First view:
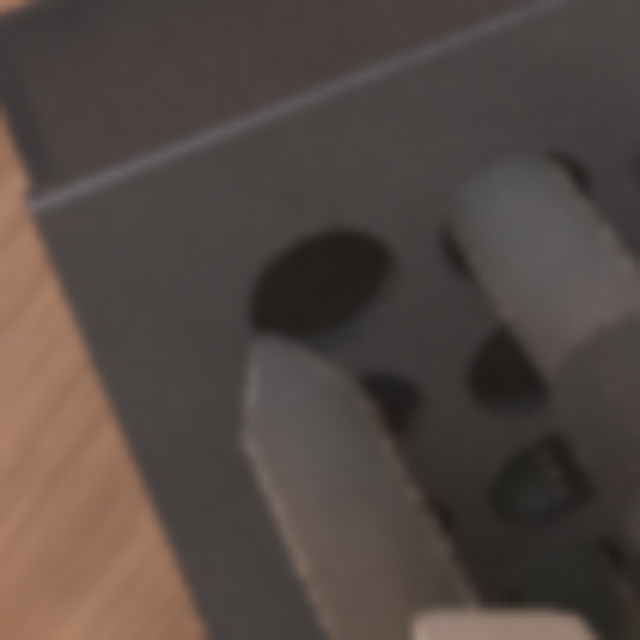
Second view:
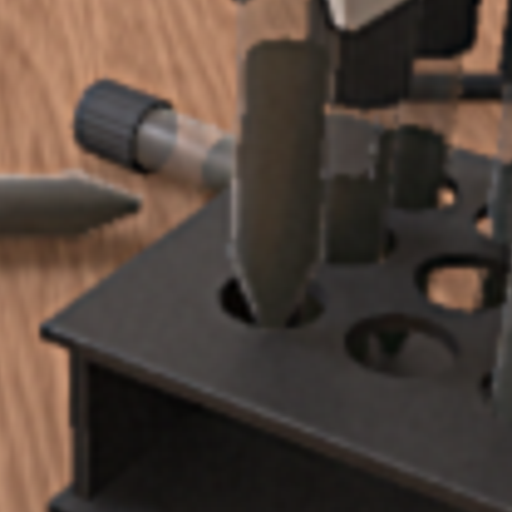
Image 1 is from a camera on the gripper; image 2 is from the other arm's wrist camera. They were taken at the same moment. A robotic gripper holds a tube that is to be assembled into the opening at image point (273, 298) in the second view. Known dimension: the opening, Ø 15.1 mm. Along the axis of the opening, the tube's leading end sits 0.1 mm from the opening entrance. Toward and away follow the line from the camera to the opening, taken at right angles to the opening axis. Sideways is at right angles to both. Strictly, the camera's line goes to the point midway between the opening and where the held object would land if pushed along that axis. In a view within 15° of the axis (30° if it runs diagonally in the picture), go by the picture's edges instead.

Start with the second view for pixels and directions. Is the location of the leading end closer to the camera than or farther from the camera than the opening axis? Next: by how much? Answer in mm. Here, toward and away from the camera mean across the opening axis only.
closer, 7.4 mm
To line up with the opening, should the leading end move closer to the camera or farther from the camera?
farther
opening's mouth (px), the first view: (324, 294)
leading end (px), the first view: (268, 346)
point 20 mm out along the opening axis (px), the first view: (399, 434)
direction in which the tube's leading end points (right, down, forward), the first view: [-0.22, -0.67, 0.71]
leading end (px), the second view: (271, 327)
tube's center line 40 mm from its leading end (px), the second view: (288, 35)
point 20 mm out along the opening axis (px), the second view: (281, 163)
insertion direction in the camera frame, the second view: [-0.02, 0.79, 0.62]
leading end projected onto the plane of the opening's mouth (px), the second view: (271, 328)
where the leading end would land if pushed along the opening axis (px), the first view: (268, 345)
